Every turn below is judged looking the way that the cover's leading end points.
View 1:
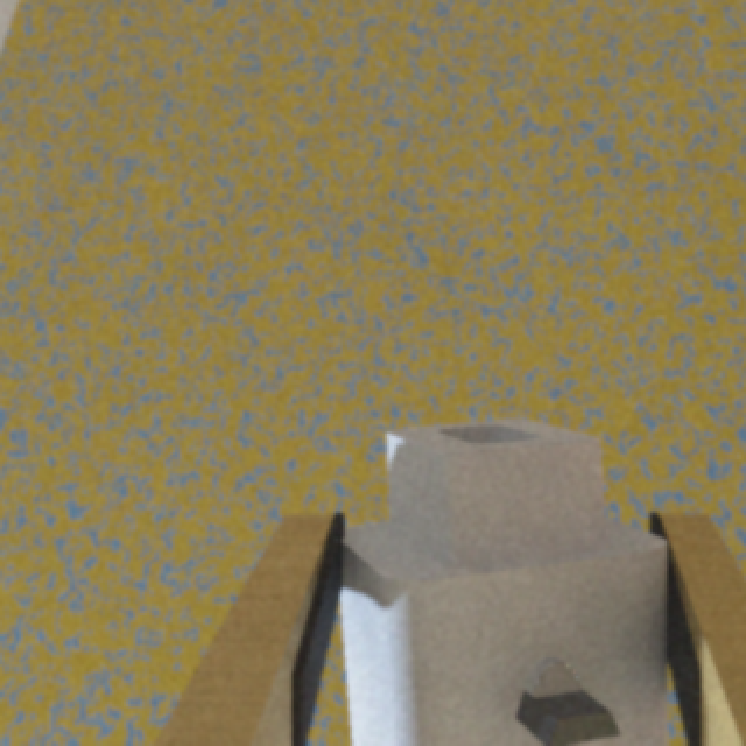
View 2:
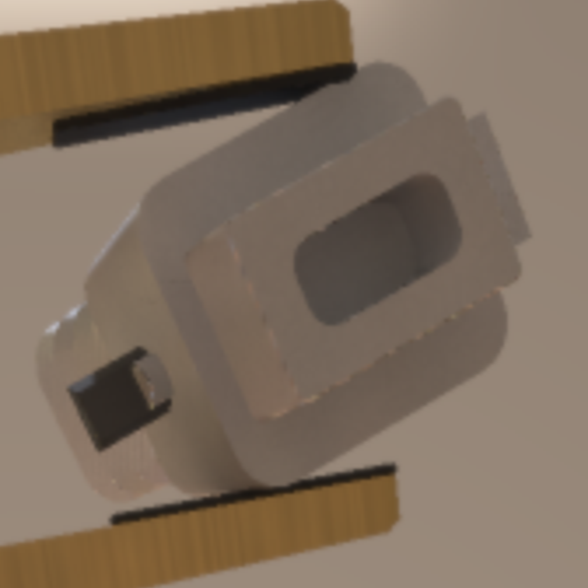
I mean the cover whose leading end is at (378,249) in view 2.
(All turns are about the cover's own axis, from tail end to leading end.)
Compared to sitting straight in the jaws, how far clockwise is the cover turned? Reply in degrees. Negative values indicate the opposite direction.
18
